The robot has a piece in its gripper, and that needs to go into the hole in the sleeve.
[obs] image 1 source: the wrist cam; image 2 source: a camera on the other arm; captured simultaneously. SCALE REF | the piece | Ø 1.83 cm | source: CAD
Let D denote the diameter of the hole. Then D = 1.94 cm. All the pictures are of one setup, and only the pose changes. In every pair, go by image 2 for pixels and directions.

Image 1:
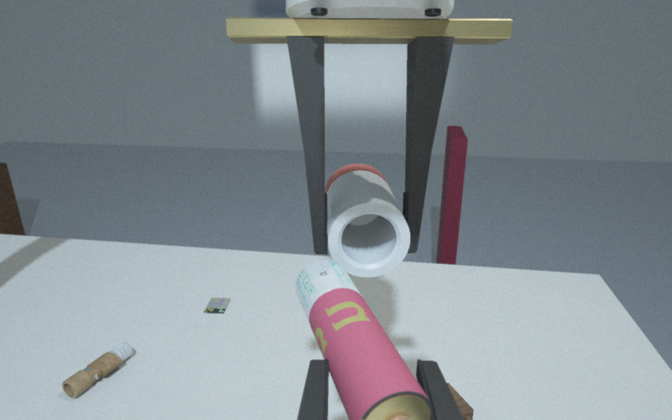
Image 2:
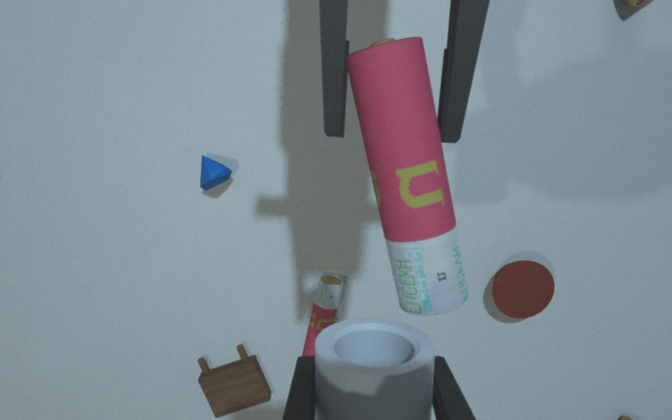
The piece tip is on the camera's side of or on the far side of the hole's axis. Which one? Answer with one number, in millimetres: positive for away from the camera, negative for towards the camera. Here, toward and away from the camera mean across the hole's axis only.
15.4
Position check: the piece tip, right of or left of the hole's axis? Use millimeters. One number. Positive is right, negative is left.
14.3
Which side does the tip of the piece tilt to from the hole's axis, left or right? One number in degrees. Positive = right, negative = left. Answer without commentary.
13
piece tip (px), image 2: [433, 300]
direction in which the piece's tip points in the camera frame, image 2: [0.23, 0.95, 0.22]
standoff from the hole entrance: 5.7 mm

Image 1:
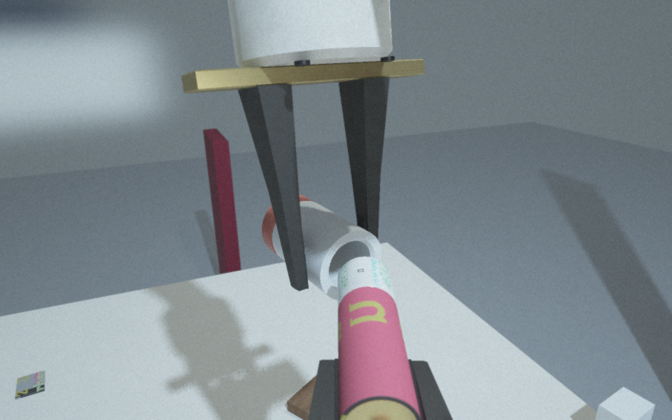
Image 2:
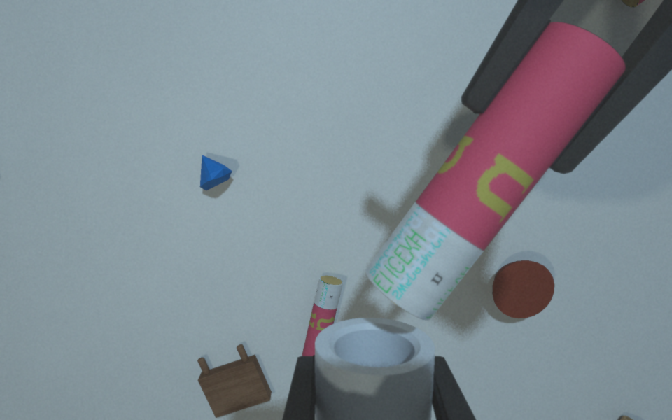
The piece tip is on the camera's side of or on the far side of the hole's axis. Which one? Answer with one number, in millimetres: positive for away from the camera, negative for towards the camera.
-1.4
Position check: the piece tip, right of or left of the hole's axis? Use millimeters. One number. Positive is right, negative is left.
5.0
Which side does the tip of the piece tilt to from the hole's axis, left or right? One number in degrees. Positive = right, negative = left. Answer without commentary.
-34
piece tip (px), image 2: [397, 294]
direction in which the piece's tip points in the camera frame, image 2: [-0.56, 0.81, 0.18]
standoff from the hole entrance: 13.2 mm
